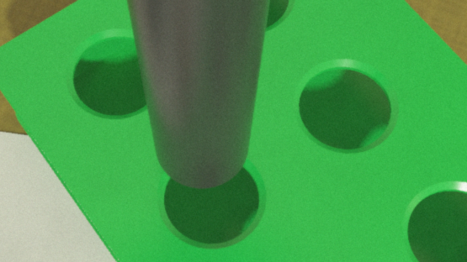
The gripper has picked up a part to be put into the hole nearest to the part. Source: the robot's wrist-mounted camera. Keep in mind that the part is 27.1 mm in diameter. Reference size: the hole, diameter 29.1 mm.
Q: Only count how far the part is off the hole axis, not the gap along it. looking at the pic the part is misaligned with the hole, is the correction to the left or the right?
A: to the right
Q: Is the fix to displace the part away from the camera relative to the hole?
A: No
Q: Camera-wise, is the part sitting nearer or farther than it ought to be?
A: farther
